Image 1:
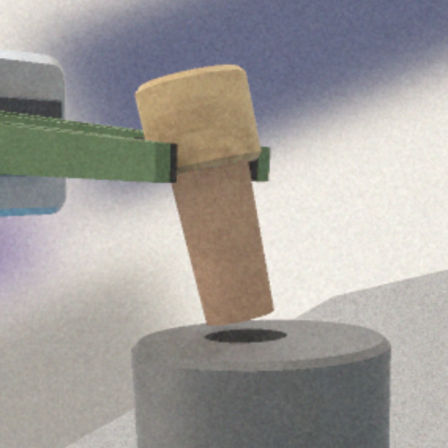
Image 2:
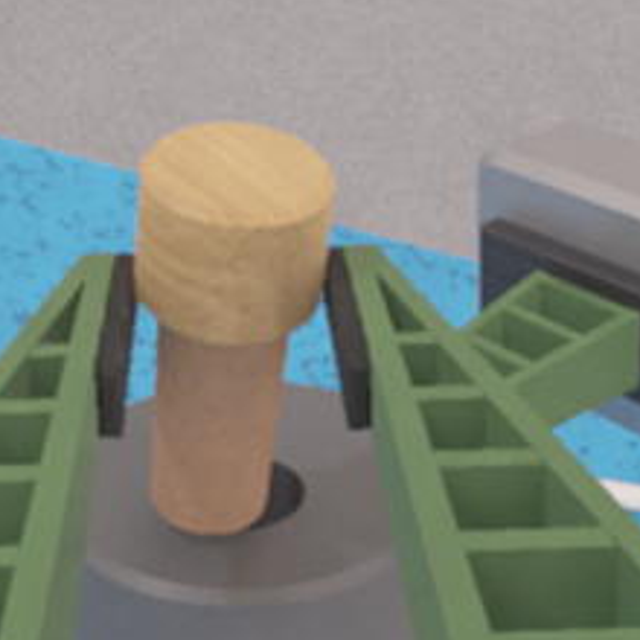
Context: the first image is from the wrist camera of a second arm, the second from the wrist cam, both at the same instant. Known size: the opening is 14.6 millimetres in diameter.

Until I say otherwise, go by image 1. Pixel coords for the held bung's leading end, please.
(240, 317)
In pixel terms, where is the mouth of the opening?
(245, 335)
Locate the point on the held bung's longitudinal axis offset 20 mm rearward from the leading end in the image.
(216, 205)
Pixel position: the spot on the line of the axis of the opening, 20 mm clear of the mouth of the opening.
(242, 219)
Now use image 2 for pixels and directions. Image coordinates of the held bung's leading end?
(208, 493)
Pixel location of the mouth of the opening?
(240, 491)
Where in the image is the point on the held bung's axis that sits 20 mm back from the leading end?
(222, 344)
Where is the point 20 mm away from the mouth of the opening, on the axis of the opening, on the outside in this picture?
(234, 331)
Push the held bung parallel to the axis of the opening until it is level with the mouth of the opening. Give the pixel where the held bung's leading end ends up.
(209, 513)
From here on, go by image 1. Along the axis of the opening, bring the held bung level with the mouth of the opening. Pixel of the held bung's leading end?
(240, 331)
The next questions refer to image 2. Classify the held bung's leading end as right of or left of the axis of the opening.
left
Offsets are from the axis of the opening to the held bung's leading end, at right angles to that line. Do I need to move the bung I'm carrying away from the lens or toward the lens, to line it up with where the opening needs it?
I need to move it away from the lens.
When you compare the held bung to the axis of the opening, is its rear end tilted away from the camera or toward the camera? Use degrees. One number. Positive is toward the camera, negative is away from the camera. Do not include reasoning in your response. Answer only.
9
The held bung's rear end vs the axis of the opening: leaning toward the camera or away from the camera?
toward
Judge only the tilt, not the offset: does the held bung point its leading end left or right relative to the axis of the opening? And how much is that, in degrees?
6 deg left
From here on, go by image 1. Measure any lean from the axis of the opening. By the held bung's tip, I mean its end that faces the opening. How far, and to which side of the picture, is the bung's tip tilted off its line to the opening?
10° to the right
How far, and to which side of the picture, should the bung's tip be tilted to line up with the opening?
10° to the left
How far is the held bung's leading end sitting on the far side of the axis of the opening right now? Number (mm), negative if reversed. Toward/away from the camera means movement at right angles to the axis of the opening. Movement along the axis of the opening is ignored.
5.1
